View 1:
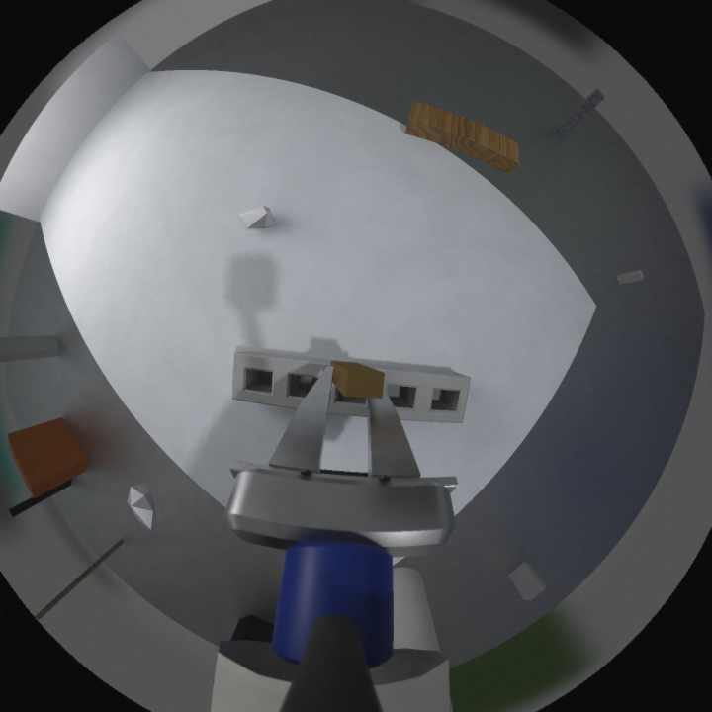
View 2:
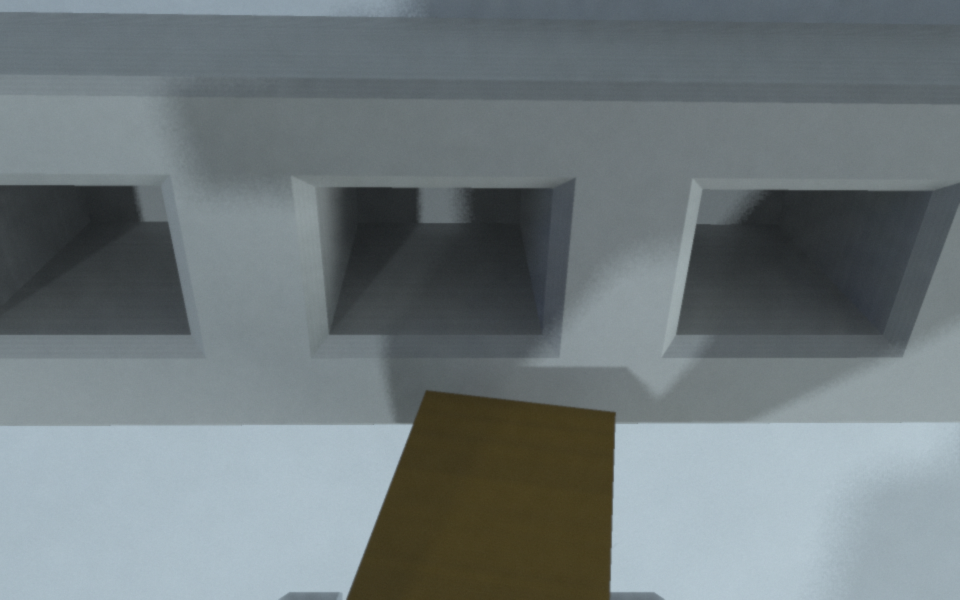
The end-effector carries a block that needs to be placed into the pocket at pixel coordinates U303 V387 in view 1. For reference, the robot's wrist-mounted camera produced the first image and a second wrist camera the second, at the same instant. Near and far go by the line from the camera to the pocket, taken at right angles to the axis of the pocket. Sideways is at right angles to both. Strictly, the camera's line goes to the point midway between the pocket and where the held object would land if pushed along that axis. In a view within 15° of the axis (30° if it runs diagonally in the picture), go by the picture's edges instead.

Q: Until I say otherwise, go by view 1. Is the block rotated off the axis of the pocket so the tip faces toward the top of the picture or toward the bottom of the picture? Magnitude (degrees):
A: 0.7 deg down
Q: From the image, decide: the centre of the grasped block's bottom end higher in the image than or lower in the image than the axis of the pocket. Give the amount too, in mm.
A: 16 mm higher
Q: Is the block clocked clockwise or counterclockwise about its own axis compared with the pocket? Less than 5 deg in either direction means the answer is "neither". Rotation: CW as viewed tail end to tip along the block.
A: neither
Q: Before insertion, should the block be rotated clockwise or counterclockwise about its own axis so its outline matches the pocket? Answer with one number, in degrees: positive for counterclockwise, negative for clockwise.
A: -1.0
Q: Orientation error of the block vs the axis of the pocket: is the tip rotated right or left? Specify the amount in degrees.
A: 12.2 deg left
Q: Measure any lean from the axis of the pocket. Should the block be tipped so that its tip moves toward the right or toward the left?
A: Its tip should move toward the right.
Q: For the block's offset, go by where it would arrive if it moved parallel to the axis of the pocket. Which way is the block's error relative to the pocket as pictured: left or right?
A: Right
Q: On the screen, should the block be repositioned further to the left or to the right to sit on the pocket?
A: It should be repositioned further to the left.
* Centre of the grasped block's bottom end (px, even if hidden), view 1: x=343, y=370
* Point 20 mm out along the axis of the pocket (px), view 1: x=298, y=392
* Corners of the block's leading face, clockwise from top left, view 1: x=331, y=361, x=356, y=363, x=354, y=379, x=330, y=377
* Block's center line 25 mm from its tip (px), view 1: x=349, y=374
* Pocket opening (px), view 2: x=805, y=274
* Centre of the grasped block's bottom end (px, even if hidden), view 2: x=517, y=446
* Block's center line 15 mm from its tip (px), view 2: x=498, y=547
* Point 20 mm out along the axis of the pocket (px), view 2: x=897, y=377
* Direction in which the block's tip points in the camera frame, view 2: [0.18, -0.52, 0.84]
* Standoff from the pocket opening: 7 mm
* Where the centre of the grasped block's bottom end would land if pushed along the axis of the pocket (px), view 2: x=513, y=409
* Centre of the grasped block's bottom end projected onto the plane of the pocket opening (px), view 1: x=343, y=369
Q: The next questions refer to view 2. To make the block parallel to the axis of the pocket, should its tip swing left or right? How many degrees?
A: 11.6 deg left
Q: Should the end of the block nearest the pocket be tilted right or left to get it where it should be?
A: left
